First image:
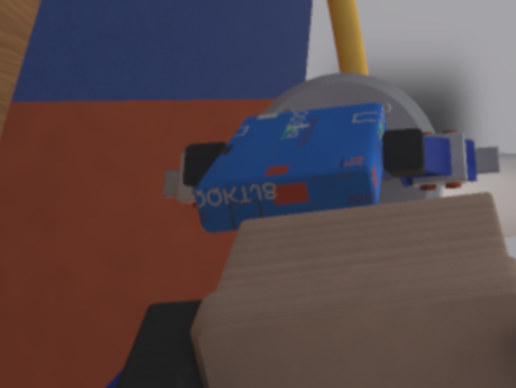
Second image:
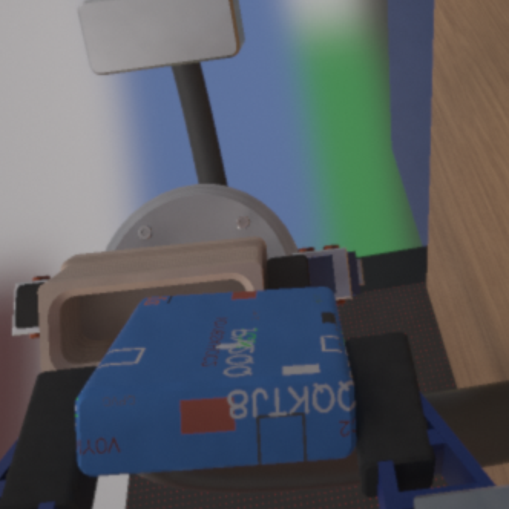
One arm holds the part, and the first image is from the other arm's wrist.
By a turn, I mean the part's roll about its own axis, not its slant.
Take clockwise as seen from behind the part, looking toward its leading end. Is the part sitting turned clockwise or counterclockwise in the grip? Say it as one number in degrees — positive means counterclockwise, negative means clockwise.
-2.7
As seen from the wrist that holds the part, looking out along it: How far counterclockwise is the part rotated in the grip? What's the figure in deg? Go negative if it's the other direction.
-2.7
